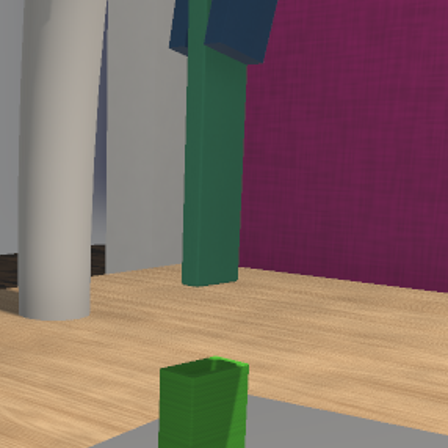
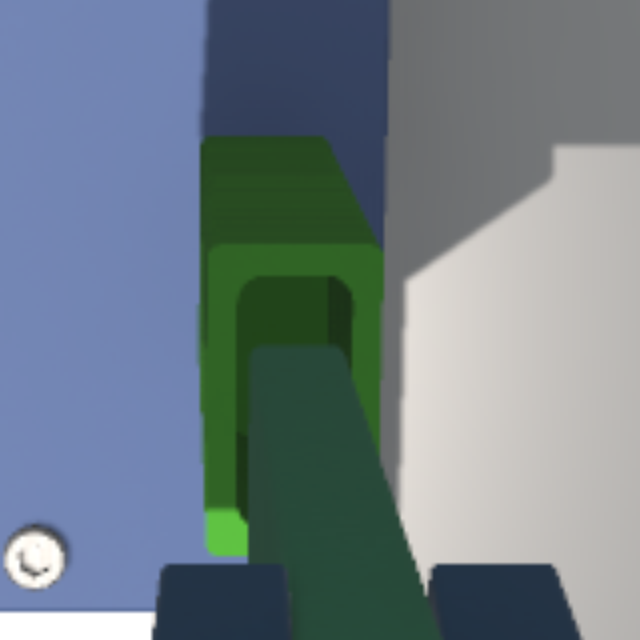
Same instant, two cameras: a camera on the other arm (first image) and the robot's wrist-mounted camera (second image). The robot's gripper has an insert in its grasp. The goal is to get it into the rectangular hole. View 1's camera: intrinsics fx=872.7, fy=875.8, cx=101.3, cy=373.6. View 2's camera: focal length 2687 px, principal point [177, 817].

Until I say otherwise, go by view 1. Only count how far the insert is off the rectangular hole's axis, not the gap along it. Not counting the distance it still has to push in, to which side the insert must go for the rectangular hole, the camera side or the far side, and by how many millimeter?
To the far side, 0.7 mm.

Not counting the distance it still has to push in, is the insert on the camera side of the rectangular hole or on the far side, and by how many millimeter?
On the camera side, 0.7 mm.
